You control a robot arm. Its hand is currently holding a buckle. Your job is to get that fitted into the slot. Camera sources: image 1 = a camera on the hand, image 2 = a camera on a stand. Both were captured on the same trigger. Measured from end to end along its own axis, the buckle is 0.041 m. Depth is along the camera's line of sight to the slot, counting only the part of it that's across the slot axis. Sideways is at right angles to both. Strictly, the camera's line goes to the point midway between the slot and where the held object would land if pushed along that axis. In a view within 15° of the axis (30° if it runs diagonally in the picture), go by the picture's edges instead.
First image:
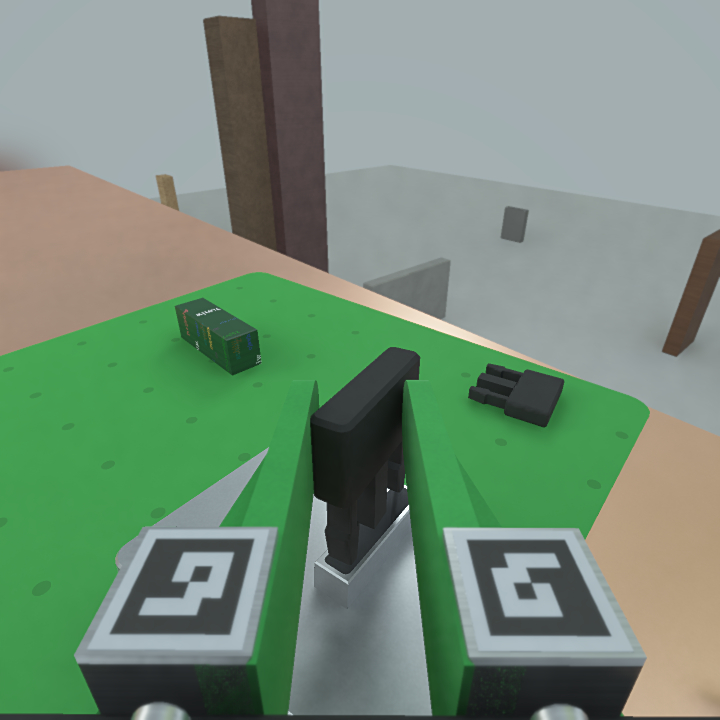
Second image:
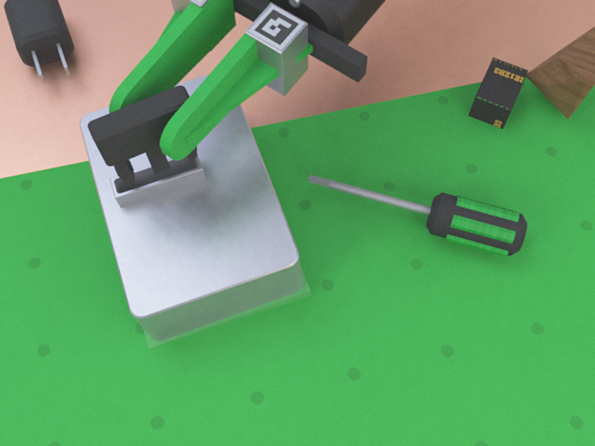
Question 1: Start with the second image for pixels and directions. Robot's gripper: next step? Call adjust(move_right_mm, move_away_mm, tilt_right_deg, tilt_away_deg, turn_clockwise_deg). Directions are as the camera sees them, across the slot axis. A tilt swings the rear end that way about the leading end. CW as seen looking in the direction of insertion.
adjust(-2.9, 0.3, -2, 2, 6)
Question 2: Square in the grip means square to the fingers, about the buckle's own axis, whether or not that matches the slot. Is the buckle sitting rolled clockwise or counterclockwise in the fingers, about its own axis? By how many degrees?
clockwise, 28°
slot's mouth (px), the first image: (374, 524)
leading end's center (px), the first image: (369, 517)
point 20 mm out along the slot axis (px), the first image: (378, 465)
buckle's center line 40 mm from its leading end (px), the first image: (371, 384)
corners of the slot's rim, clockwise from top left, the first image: (395, 483), (417, 494), (347, 576), (322, 560)
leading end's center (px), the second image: (159, 165)
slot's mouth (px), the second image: (155, 173)
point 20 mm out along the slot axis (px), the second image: (144, 148)
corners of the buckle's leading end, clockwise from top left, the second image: (122, 173), (191, 144), (197, 157), (127, 186)
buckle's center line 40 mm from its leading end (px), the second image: (139, 112)
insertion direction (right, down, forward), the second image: [0.06, 0.43, 0.90]
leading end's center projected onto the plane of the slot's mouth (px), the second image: (162, 171)
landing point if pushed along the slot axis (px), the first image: (368, 531)
